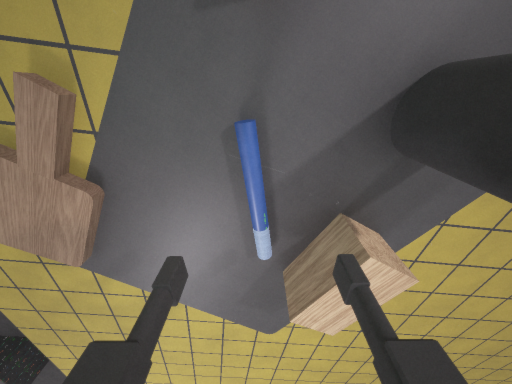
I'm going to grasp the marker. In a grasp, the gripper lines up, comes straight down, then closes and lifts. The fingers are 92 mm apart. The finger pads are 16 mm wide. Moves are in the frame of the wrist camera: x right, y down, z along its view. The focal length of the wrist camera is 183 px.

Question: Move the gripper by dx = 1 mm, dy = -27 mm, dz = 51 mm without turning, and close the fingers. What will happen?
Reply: The fingers miss it, and close on air.
